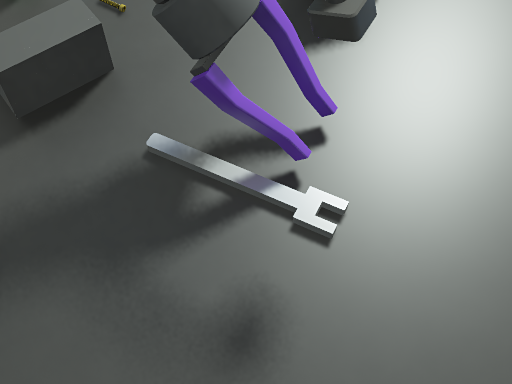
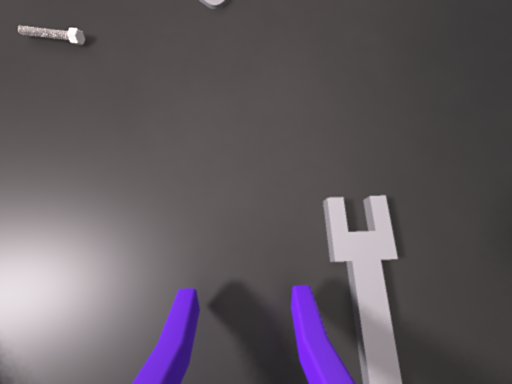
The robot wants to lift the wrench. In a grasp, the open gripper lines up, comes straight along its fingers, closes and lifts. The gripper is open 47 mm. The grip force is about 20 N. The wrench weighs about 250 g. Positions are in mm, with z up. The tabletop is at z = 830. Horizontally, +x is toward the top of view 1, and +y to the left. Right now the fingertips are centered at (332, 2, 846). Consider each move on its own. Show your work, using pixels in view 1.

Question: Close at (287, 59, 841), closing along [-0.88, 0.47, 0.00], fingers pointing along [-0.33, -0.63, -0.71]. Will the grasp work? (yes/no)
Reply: Open fingertips: (240, 199) and (266, 159)
Their height above the table: 11 mm
Way in: clear.
The fingers overlap it by 7 mm from their tips.
Width at the pads: 15 mm
Once gripped, the pads press on it head-on.
Weight: about 250 g
Center of mass: (250, 182)
The pads can hold that.
Answer: yes

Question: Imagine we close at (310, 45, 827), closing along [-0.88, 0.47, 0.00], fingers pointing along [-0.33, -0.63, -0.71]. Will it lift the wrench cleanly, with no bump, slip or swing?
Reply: Open fingertips: (256, 185) and (280, 147)
Their height above the table: -3 mm
Way in: a finger hits the wrench at (231, 168).
Answer: No.

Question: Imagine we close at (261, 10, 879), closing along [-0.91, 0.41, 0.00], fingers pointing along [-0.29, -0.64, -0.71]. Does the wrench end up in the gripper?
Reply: Open fingertips: (302, 200) and (324, 156)
Their height above the table: 49 mm
Way in: clear.
Between the pads: nothing. They close 48 mm short of it.
Answer: No.
